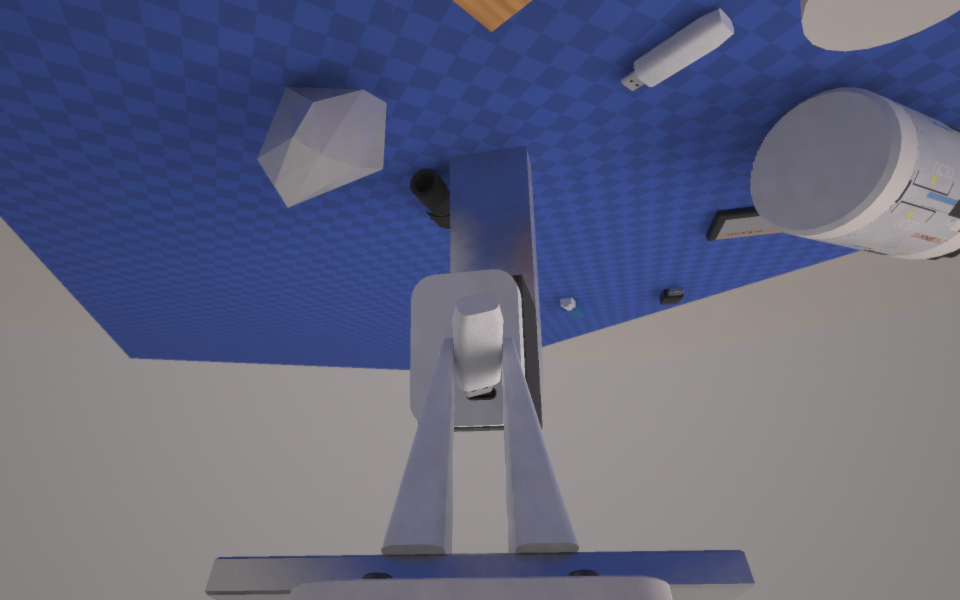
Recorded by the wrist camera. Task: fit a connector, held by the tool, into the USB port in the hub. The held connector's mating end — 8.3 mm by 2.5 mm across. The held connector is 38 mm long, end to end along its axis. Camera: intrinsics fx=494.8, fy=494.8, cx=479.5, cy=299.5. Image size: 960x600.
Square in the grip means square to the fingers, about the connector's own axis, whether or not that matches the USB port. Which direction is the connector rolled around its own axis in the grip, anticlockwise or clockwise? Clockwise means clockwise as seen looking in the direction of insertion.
anticlockwise
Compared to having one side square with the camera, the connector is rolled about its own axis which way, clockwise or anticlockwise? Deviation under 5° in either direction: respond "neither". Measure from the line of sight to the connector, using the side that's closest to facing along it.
anticlockwise
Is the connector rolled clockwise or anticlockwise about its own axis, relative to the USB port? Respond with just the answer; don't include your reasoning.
anticlockwise
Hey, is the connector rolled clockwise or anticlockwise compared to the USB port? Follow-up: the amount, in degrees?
anticlockwise, 18.3°
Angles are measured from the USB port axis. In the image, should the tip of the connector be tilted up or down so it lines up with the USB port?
up
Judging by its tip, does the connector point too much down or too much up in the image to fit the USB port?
down
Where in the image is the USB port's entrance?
[481, 393]
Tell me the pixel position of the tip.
[478, 391]
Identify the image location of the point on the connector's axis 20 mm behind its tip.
[478, 350]
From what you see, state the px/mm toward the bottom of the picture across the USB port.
3.3
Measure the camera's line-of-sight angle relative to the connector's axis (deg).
32.0°
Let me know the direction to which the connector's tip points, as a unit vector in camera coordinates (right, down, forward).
[0.00, 0.68, 0.74]
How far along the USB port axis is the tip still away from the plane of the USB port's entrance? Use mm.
Unclear when looking along the axis: roughly 3 to 20 mm. A look from the side would settle it.
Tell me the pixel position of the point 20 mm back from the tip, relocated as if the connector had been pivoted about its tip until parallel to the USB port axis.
[461, 384]
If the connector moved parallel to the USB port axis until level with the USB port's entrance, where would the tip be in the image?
[485, 394]
